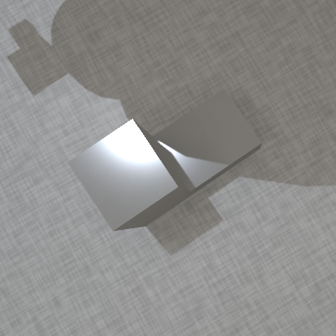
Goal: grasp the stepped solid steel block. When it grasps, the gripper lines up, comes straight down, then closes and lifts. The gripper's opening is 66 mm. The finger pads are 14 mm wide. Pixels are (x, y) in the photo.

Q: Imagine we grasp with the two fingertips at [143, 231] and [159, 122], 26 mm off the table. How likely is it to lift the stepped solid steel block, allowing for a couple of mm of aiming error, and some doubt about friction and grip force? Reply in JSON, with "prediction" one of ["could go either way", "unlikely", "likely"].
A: {"prediction": "could go either way"}
